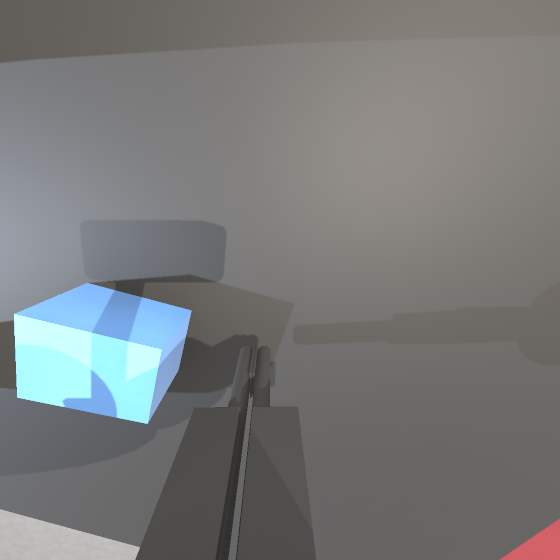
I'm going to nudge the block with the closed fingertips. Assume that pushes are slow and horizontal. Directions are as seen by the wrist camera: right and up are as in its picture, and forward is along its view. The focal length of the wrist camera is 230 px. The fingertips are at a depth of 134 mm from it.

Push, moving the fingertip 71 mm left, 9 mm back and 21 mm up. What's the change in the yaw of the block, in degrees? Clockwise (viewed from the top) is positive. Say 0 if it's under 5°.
-33
